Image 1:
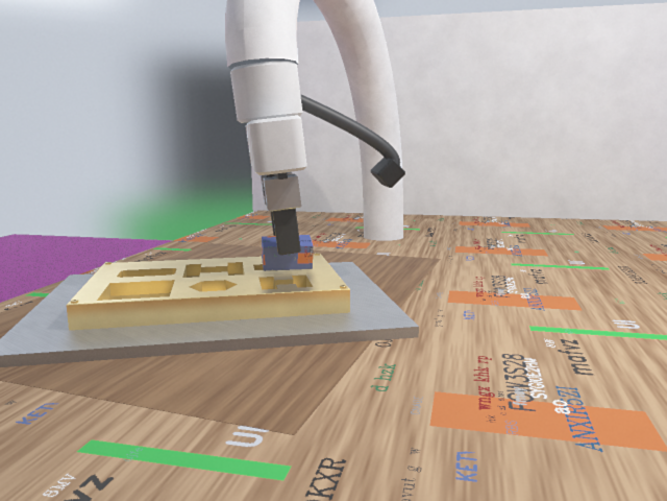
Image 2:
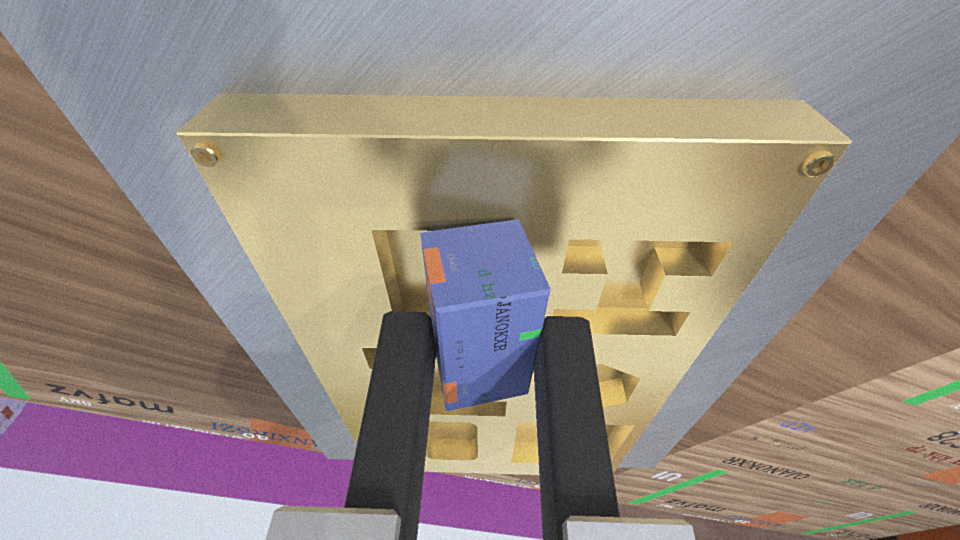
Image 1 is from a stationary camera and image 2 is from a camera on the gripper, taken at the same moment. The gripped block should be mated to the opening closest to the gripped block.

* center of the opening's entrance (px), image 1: (278, 266)
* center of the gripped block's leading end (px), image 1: (286, 264)
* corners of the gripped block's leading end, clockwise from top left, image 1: (262, 260), (308, 258), (311, 269), (264, 271)
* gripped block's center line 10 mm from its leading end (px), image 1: (286, 256)
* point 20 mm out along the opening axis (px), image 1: (277, 248)
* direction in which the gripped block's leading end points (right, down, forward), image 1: [-0.04, 0.90, 0.43]
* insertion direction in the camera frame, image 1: [0.00, 0.98, 0.20]
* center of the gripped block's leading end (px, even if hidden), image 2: (470, 286)
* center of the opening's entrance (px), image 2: (428, 289)
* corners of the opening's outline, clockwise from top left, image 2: (371, 229), (468, 231), (471, 334), (397, 333)
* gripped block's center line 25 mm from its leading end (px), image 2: (488, 352)
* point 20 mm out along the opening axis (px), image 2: (420, 338)
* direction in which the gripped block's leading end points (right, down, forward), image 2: [-0.22, -0.71, 0.67]
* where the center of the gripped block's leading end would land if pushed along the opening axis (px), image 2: (470, 274)
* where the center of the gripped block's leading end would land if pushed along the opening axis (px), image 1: (287, 269)
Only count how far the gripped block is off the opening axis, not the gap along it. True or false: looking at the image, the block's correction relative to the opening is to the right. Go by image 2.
False
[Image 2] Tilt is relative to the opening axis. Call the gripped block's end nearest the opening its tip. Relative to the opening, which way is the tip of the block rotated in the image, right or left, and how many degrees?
Left, 14 degrees
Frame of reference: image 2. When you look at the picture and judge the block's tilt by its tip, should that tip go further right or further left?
The tip should go further right.
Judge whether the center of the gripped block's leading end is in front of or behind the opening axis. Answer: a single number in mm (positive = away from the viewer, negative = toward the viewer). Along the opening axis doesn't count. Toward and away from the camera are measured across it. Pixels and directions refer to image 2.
-9.6
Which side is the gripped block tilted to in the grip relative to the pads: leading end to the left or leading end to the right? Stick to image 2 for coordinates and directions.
left
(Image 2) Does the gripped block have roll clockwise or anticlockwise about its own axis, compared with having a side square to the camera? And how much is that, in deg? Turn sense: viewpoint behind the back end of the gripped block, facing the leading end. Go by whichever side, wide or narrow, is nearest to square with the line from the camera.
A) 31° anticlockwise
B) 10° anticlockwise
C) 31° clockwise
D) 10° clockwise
D
